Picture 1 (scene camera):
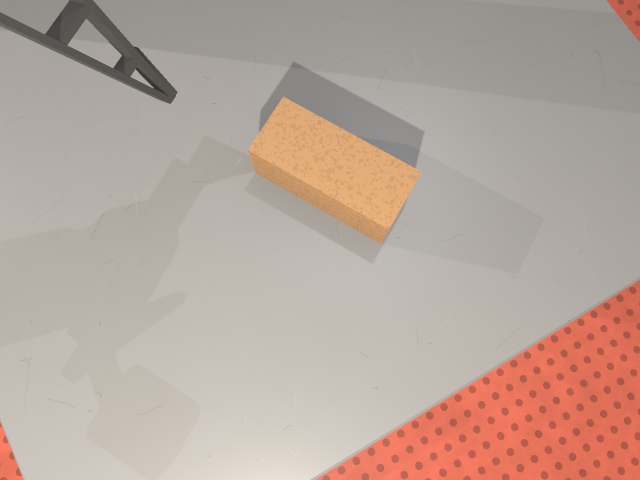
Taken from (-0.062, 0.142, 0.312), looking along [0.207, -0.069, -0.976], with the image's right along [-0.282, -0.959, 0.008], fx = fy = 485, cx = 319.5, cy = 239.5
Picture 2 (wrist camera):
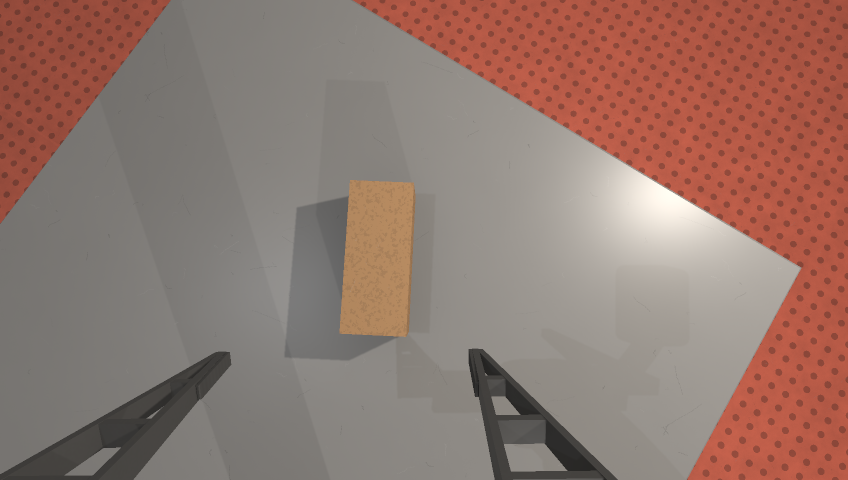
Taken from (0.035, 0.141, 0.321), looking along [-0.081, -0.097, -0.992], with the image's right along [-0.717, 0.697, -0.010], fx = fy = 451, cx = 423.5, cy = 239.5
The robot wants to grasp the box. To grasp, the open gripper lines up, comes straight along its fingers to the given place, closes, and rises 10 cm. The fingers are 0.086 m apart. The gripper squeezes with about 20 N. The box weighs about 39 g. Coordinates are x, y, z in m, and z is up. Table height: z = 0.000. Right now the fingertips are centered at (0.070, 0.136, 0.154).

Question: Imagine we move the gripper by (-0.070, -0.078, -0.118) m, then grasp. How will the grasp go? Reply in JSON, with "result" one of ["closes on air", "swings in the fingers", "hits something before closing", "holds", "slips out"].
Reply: {"result": "closes on air"}
